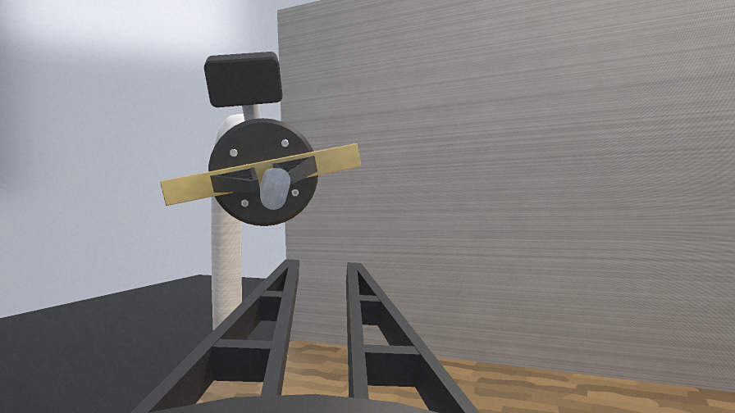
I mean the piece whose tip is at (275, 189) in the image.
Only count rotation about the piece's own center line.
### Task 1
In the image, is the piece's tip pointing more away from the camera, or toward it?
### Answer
toward
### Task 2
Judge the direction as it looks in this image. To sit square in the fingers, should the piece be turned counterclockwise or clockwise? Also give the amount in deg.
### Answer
27° counterclockwise
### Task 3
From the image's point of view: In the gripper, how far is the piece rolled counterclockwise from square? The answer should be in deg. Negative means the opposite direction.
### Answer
-27
